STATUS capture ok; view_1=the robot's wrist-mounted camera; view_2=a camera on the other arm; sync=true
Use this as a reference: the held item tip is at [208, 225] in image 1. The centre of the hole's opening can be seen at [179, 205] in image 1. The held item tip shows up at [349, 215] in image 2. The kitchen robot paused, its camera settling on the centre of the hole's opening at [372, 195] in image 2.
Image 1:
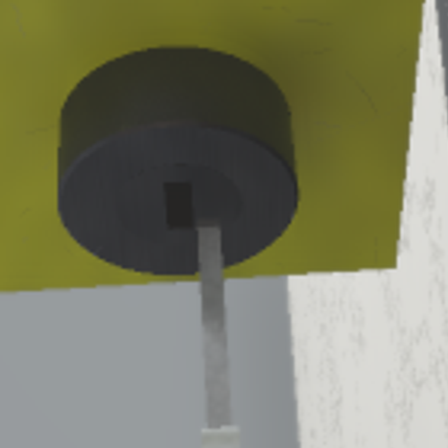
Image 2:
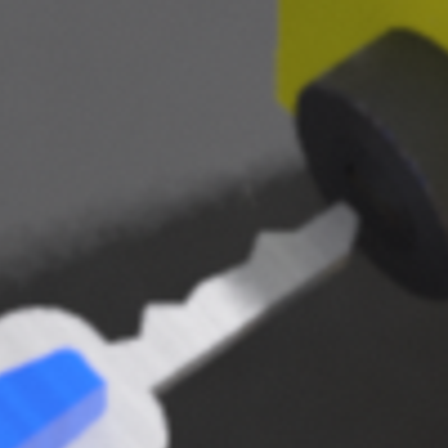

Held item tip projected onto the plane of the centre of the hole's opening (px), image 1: [207, 210]
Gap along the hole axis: 2 mm
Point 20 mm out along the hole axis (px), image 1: [185, 370]

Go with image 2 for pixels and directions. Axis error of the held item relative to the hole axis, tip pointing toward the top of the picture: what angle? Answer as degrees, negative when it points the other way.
0
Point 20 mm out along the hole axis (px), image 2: [207, 308]
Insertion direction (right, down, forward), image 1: [-0.09, -0.76, 0.64]

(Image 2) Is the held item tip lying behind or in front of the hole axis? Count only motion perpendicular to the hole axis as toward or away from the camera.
Behind

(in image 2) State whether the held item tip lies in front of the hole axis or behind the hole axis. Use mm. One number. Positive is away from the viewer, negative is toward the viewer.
3
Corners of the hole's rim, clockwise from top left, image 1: [163, 182], [191, 180], [194, 227], [167, 229]
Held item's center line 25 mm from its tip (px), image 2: [141, 357]

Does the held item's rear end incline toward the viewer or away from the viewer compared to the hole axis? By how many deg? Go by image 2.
0°
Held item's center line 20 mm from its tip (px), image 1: [218, 392]
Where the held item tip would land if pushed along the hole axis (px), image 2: [365, 204]

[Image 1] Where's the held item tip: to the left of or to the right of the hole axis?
Right

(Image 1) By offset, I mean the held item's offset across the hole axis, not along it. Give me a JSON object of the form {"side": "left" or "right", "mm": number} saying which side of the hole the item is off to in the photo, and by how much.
{"side": "right", "mm": 3}
